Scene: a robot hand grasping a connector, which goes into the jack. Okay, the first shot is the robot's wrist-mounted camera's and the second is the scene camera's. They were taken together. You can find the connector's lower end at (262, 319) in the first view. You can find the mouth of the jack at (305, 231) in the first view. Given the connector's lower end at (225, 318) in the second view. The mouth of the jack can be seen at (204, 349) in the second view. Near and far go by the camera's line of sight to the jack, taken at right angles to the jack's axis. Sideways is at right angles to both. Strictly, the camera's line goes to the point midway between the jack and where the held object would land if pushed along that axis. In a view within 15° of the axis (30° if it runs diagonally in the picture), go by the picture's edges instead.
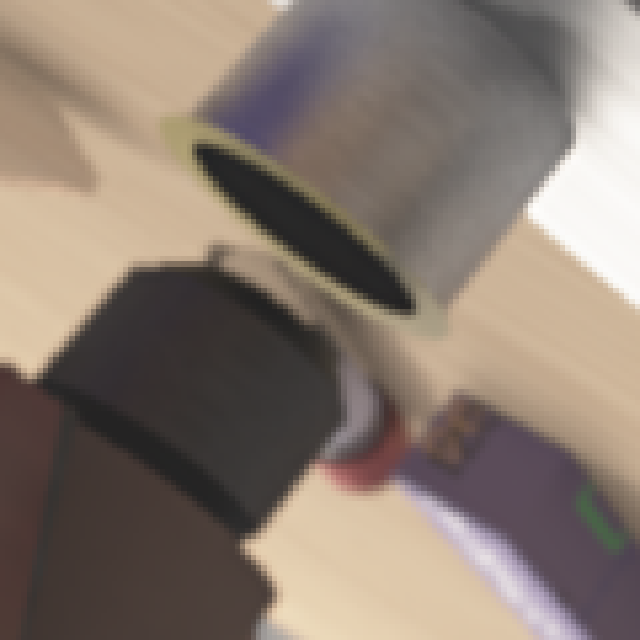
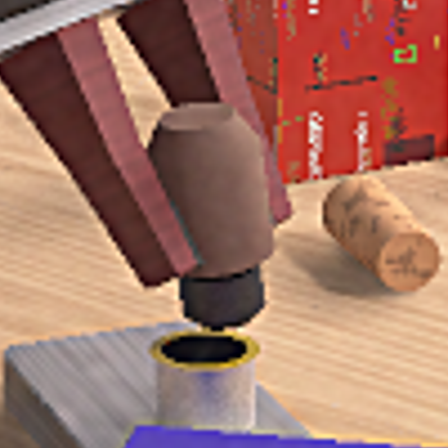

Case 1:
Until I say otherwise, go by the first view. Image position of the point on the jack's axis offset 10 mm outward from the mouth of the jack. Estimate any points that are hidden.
(199, 356)
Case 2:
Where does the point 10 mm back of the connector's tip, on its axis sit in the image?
(160, 442)
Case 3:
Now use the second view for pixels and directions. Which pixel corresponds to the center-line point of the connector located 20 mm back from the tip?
(212, 225)
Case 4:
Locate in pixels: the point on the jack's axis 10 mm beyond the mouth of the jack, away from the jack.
(203, 302)
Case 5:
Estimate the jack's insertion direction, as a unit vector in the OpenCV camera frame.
[0.05, 0.96, 0.27]
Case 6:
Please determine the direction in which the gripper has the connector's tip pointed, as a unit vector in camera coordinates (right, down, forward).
[0.16, 0.94, 0.30]
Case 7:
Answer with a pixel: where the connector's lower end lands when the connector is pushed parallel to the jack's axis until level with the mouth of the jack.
(226, 342)
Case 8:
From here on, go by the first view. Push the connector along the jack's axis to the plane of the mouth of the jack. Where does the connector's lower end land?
(312, 259)
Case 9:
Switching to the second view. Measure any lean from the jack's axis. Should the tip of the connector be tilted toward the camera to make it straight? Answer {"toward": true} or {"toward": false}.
{"toward": true}
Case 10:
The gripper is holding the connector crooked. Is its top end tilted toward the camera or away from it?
toward
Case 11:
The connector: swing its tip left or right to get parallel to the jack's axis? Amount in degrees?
6.3° left
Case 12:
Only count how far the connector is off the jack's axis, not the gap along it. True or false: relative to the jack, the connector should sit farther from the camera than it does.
False
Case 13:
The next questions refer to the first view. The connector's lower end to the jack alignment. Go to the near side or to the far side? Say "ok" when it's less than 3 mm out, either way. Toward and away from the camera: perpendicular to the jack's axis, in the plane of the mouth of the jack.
Near side
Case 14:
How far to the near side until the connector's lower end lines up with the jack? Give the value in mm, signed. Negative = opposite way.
5.5
